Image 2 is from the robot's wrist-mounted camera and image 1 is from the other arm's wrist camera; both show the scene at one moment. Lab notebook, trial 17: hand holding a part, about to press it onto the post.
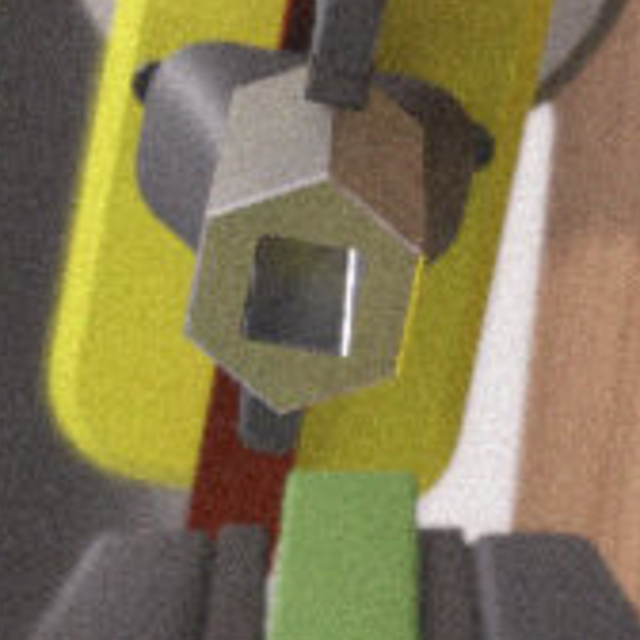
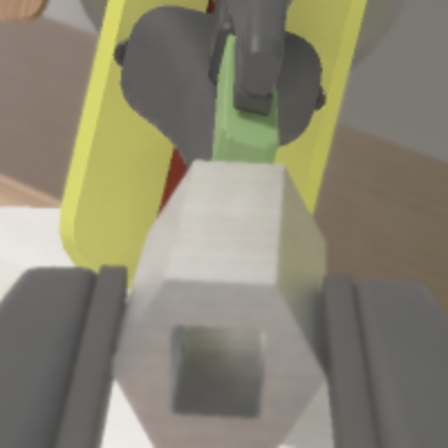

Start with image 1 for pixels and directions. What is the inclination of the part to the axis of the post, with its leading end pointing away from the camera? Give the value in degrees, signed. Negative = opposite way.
2
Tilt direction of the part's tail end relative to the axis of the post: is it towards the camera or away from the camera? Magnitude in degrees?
2 degrees towards
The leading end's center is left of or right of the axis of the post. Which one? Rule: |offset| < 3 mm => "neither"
Left
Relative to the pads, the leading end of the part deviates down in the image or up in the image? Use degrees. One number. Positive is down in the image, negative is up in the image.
2
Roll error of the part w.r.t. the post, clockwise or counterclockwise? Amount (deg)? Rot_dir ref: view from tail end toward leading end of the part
11 degrees counterclockwise
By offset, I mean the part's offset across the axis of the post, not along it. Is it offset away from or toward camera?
Toward
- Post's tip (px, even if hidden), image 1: (353, 526)
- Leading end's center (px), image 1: (302, 296)
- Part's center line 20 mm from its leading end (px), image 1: (312, 209)
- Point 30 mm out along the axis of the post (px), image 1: (361, 360)
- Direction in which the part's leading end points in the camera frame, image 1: [-0.02, 0.23, -0.97]
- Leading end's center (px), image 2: (236, 235)
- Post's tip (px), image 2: (244, 162)
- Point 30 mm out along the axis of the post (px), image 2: (243, 247)
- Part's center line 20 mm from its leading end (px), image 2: (225, 311)
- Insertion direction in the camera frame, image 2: [0.01, -0.19, 0.98]
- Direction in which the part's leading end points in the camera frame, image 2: [0.05, -0.19, 0.98]
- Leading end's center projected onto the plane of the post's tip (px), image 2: (239, 127)
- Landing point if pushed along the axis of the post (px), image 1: (277, 497)
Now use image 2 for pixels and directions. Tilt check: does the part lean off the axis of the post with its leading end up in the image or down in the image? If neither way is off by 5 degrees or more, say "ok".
ok
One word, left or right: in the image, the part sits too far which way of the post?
left
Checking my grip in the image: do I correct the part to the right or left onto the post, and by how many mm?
Right, 1 mm
